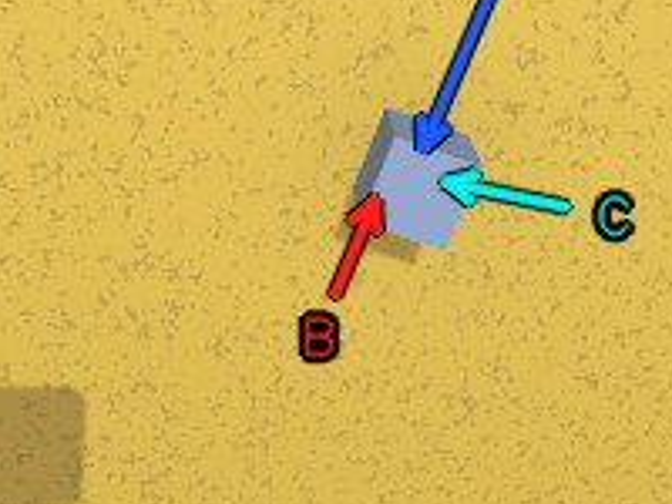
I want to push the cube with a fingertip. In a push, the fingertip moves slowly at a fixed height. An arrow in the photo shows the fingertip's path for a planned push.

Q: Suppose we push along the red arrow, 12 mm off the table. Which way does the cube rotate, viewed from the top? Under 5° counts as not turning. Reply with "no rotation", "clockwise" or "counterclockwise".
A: clockwise
